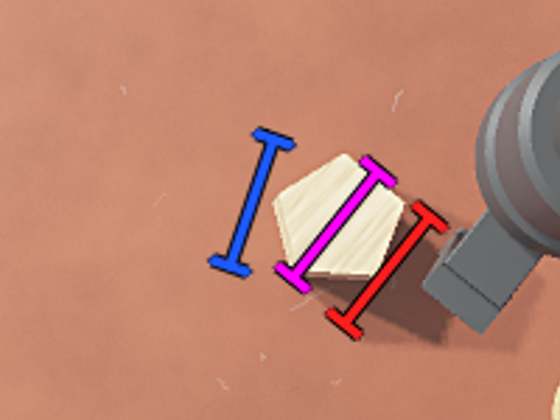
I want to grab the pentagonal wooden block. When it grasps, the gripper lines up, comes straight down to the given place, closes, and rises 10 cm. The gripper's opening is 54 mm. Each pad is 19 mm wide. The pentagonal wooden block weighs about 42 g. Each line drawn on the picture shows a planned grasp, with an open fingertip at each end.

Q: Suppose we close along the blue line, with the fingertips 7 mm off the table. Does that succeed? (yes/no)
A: no
